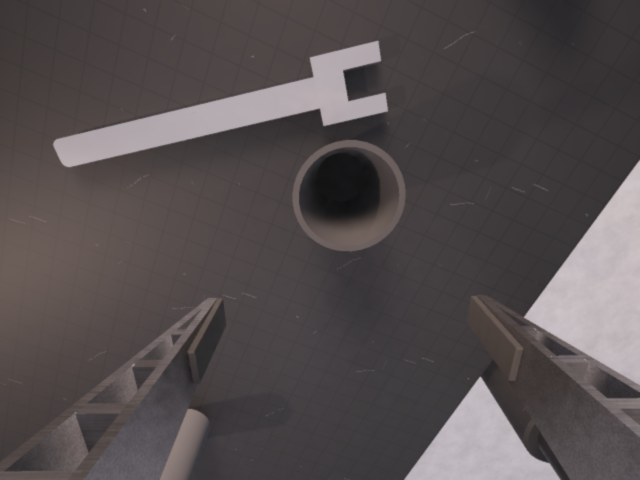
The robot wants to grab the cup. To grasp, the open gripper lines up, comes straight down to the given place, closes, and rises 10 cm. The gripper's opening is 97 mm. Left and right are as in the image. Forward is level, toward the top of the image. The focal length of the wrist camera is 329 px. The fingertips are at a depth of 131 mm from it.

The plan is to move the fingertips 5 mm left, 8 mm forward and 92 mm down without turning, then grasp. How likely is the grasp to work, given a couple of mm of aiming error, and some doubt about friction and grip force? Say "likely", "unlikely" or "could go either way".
could go either way

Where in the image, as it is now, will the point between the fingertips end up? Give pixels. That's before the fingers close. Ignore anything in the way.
[328, 223]

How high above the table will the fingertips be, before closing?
52 mm
